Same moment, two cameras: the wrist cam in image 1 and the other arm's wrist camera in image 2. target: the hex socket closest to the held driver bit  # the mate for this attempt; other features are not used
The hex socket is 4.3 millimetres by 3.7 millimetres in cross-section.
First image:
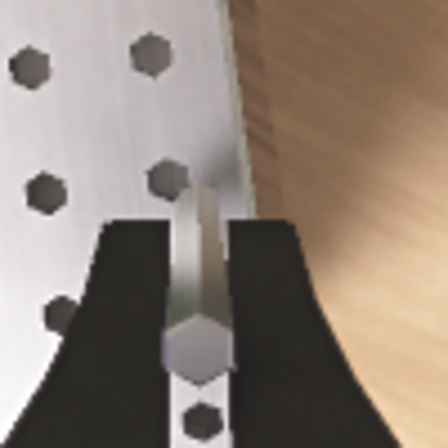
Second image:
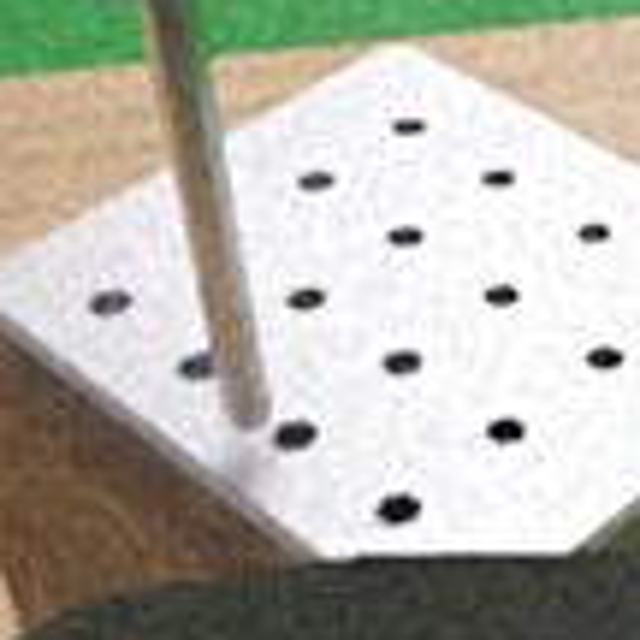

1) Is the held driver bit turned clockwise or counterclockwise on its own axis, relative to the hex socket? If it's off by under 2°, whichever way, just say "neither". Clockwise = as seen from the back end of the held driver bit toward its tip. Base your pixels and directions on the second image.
Clockwise

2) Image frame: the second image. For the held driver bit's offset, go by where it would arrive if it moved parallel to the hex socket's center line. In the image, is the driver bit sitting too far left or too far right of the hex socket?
Left
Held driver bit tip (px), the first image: x=198, y=201
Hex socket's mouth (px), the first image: x=168, y=180
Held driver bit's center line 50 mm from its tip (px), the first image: x=198, y=315
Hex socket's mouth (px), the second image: x=295, y=435
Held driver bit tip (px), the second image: x=249, y=418
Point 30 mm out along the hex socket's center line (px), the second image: x=238, y=110
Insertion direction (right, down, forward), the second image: [0.00, 0.74, 0.68]
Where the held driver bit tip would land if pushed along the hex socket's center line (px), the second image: x=253, y=439
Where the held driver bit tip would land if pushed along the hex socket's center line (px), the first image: x=198, y=198
